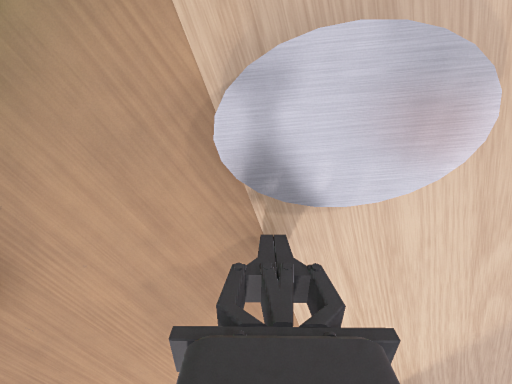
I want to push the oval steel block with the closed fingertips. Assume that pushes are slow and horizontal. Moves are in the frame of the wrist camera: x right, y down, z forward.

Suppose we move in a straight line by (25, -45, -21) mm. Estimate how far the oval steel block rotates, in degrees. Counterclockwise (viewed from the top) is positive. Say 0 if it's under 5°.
0

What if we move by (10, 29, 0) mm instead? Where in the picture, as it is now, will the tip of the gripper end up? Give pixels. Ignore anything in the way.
(287, 289)
